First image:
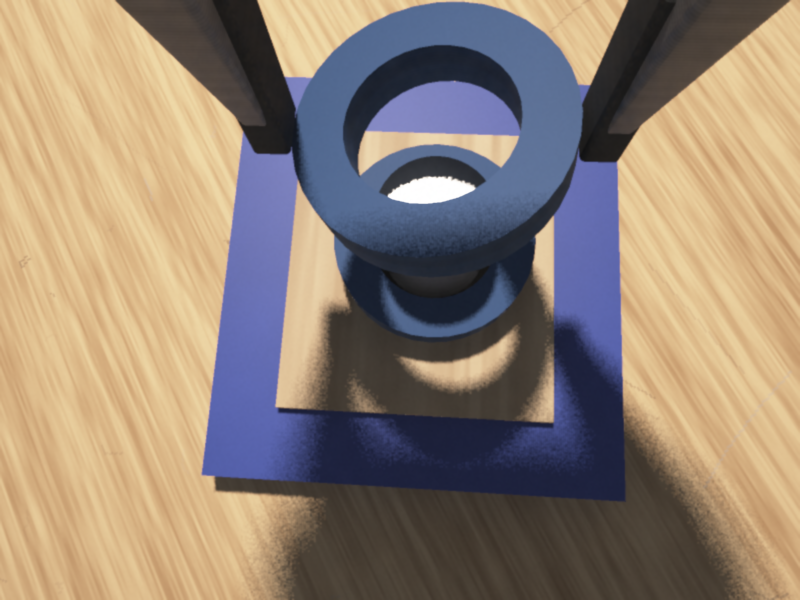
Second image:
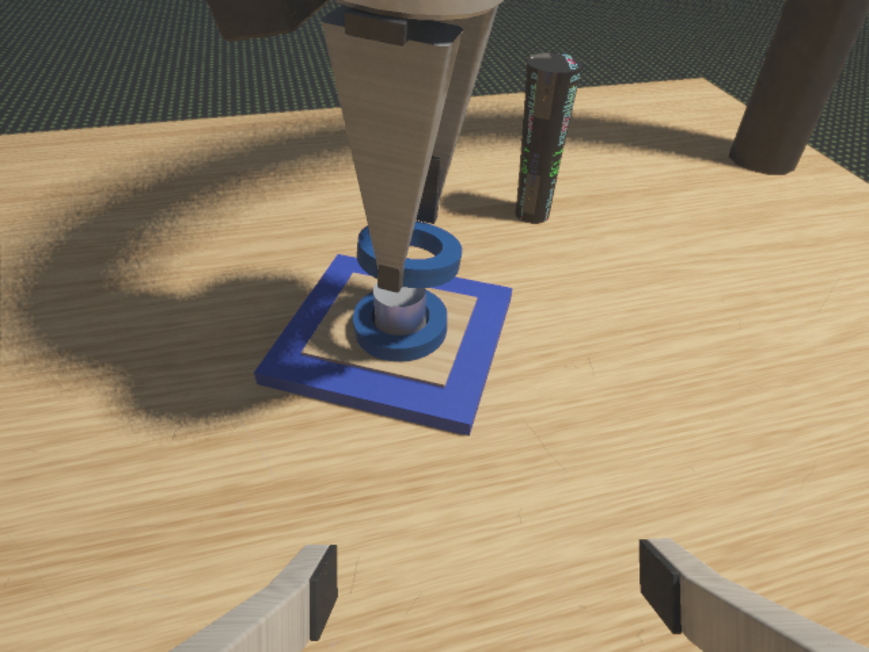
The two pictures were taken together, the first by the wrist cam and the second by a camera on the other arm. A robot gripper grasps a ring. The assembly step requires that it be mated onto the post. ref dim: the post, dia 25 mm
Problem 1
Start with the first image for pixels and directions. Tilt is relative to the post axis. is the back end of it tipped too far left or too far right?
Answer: left
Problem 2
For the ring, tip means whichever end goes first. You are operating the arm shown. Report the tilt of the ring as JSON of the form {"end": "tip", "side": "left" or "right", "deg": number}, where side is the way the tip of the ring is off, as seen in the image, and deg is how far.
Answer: {"end": "tip", "side": "right", "deg": 10}
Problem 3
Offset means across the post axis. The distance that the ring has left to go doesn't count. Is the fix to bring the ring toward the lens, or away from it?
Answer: Toward the lens, 4.6 mm.
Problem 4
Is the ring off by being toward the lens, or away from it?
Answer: Away from the lens, 4.6 mm.
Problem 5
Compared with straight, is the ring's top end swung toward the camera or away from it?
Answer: The top end is swung away from the camera.
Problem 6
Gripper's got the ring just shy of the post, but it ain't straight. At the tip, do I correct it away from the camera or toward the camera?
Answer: Away
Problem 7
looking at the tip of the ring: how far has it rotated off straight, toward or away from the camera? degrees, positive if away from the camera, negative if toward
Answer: -5°
